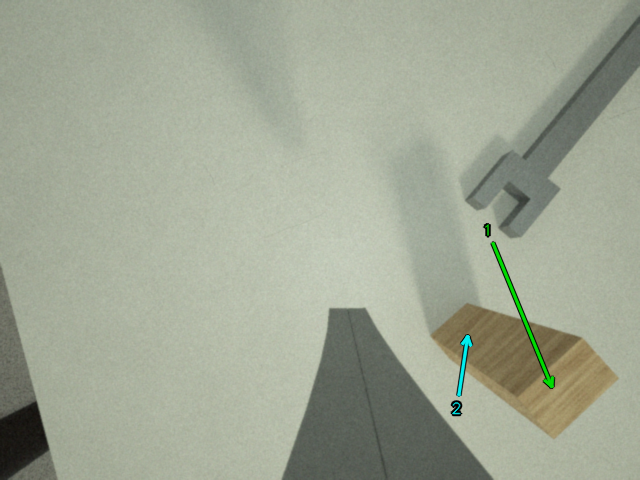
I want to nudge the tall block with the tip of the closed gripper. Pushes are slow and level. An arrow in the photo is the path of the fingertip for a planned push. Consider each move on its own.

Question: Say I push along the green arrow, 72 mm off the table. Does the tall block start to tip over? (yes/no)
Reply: yes

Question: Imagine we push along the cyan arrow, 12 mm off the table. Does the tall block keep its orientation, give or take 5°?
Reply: No
